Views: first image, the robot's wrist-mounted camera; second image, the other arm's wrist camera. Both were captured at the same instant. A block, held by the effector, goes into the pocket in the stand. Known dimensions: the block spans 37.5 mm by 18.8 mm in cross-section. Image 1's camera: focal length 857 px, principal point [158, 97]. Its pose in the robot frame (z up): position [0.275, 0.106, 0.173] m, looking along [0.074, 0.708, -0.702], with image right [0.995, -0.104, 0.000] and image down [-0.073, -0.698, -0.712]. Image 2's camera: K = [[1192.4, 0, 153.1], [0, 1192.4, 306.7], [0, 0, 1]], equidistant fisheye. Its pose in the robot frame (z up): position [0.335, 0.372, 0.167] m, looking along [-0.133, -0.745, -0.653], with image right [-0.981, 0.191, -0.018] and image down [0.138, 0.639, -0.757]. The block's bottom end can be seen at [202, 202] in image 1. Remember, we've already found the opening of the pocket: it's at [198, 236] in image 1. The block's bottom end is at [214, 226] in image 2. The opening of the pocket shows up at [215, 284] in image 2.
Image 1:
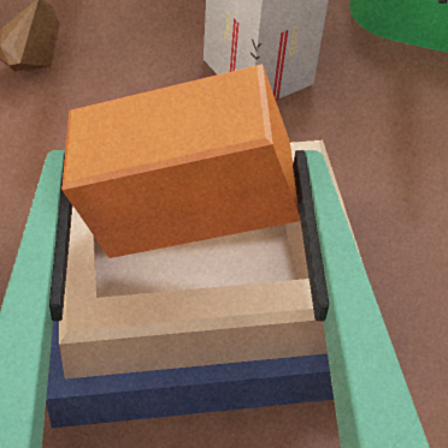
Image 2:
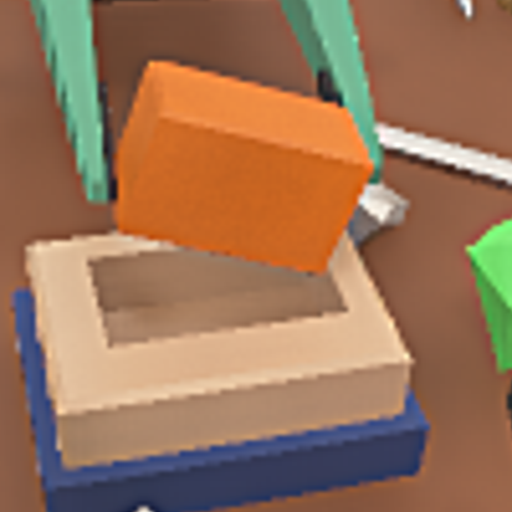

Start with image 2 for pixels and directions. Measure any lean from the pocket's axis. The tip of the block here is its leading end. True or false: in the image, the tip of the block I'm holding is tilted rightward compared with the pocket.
False

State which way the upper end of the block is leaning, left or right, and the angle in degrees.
Right, 18 degrees

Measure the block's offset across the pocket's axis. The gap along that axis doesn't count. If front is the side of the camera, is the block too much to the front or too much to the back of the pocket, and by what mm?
Too much to the back, 1 mm.

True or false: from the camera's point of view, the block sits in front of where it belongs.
False
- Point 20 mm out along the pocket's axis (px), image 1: [202, 173]

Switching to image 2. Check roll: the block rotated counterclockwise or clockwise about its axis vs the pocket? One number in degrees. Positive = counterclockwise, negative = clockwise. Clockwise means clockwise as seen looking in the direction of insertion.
-6

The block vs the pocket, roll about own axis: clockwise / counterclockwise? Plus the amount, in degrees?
Clockwise, 6°

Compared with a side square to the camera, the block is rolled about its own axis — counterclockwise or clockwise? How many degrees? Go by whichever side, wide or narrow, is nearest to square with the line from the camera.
Counterclockwise, 20°
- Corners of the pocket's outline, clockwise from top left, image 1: [90, 197], [289, 181], [316, 277], [96, 297]
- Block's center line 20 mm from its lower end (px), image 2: [253, 131]

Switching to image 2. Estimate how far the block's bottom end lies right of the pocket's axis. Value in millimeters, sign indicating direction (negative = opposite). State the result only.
0

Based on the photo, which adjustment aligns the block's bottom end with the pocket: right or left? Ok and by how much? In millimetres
0 mm
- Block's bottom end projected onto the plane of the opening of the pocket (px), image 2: [213, 280]
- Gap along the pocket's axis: 13 mm
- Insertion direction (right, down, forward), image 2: [0.02, 0.76, 0.65]
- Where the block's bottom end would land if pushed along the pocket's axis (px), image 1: [200, 240]

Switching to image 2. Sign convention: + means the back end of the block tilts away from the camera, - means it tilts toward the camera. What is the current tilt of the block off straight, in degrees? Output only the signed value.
+4

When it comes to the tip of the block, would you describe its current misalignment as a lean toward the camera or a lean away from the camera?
Toward
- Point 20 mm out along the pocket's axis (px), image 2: [216, 195]
